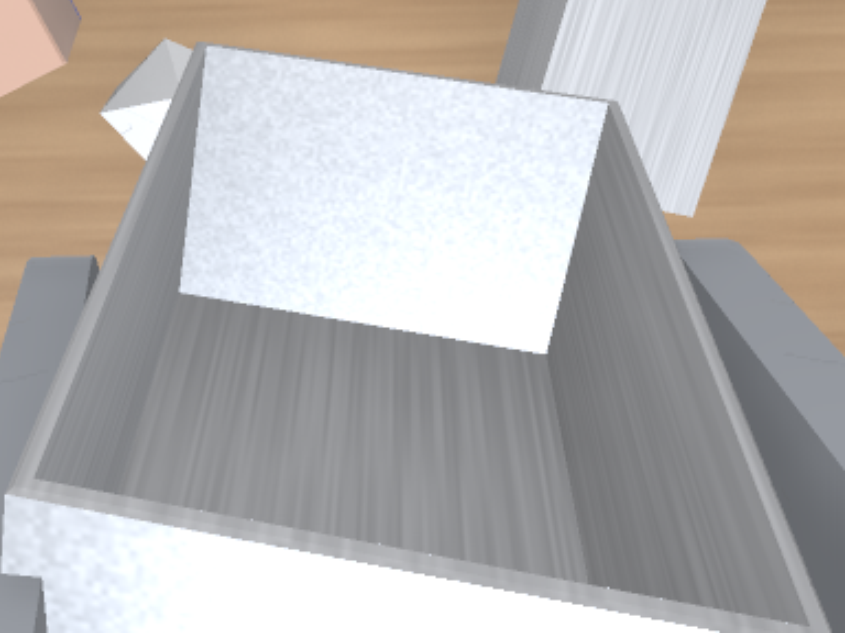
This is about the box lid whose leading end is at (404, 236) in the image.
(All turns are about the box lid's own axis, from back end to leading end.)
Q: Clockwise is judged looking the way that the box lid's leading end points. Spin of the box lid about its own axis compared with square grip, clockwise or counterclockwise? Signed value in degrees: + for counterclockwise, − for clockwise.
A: +8.5

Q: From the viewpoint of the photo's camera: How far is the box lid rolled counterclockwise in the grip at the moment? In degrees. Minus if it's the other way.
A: -8.5

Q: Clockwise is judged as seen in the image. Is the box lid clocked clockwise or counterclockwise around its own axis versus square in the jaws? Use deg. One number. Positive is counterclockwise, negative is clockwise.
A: -8.5
